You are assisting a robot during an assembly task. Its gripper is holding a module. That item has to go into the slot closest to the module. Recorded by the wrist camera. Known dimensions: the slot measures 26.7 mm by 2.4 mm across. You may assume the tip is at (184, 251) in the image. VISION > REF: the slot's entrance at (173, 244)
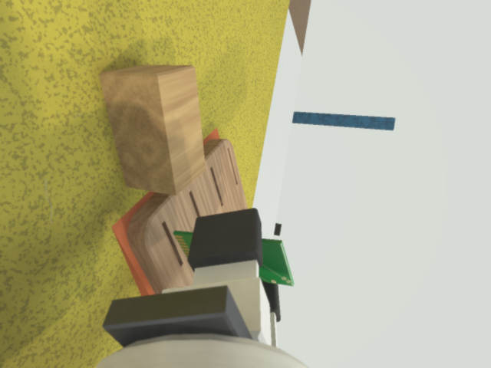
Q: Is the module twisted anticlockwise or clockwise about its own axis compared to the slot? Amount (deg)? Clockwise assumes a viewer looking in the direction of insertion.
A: Anticlockwise, 6°

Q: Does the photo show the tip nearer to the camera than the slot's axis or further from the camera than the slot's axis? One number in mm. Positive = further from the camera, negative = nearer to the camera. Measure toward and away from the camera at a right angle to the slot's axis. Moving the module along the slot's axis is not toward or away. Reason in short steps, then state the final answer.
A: Tip at (184, 251), slot at (173, 244)
Gap along the axis ≈ 8.0 mm
Pushed straight in, it lands at (170, 249)
Its miss has a component of 1.9 px nearer to the camera
Scale that way ≈ 1.33 px/mm
Offset = 1.9 / 1.33 = 1.4 mm
So: -1.4

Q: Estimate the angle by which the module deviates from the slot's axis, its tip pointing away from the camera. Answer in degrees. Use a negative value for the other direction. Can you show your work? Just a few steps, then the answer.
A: If it were straight, the module would be seen about 56° from end-on
It's seen about 55° from end-on
Its rear end leans 56 - 55 = 1° nearer to the camera, so its tip points further from the camera
So: 1

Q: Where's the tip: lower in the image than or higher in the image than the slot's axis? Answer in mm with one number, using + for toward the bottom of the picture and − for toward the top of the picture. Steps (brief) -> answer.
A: Tip at (184, 251), slot at (173, 244)
Gap along the axis ≈ 8.0 mm
Pushed straight in, it lands at (170, 249)
Its miss has a component of 5.2 px toward the bottom of the picture
Scale that way ≈ 2.27 px/mm
Offset = 5.2 / 2.27 = 2.3 mm
So: 2.3

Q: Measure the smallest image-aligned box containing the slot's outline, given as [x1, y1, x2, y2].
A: [161, 220, 183, 267]

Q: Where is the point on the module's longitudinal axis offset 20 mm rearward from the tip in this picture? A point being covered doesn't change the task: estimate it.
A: (224, 256)

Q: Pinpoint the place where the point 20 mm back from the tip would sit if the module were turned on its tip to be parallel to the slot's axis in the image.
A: (225, 257)

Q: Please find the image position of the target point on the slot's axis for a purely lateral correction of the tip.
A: (187, 246)
